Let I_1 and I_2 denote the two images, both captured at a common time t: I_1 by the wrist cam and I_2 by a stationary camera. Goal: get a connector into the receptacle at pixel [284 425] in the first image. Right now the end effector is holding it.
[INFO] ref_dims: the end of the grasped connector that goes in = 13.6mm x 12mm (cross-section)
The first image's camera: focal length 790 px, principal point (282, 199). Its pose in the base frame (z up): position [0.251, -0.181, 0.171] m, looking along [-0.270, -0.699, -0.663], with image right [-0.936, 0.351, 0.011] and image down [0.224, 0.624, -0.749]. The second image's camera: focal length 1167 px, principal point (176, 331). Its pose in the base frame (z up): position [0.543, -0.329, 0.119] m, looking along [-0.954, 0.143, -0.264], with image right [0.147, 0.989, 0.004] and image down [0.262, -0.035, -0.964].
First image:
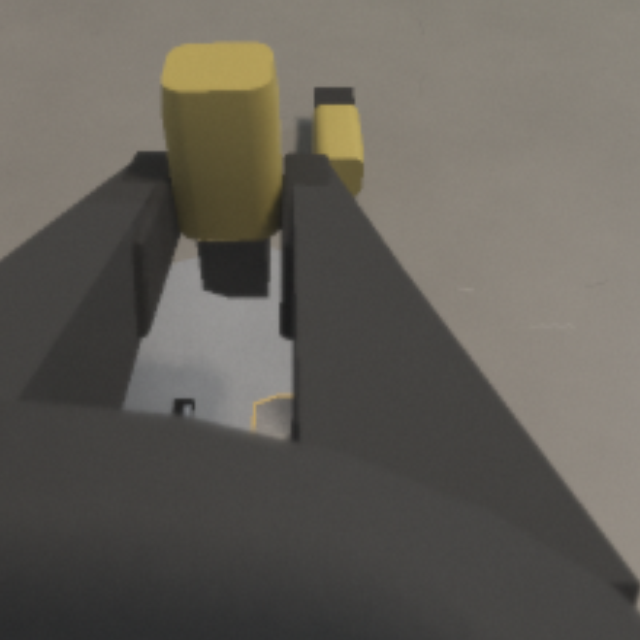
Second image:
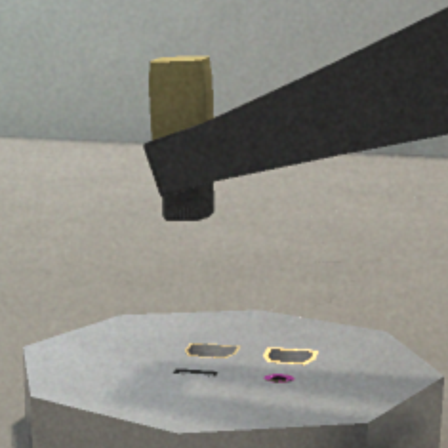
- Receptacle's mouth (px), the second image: (211, 350)
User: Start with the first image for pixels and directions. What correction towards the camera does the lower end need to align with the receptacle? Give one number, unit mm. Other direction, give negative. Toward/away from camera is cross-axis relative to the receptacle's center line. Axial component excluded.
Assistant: 5.9
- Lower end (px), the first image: (237, 272)
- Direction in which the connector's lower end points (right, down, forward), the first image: [0.03, 0.78, 0.63]
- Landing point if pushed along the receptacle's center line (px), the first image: (242, 402)
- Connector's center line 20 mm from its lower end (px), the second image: (183, 145)
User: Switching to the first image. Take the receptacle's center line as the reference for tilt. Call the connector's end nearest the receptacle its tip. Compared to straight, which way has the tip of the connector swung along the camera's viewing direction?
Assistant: Toward the camera
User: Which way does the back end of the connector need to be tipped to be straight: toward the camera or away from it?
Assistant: The back end needs to be tipped toward the camera.
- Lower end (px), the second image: (187, 216)
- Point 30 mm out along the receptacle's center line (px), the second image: (212, 251)
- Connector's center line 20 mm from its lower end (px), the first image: (229, 187)
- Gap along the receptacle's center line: 41.6 mm
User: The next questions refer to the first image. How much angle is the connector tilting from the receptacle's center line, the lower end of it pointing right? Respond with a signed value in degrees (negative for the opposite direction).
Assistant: 2
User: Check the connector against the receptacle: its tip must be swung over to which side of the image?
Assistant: Left
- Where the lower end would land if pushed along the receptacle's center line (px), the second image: (186, 358)
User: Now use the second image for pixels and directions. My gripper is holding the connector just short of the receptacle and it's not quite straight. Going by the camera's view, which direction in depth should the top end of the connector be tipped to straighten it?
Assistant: Away from the camera
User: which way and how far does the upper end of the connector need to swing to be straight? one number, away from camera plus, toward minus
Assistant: +2°
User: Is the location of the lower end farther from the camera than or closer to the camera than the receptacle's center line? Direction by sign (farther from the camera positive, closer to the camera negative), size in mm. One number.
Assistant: -7.9
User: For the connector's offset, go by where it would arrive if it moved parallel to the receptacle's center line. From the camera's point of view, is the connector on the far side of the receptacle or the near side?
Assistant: The near side
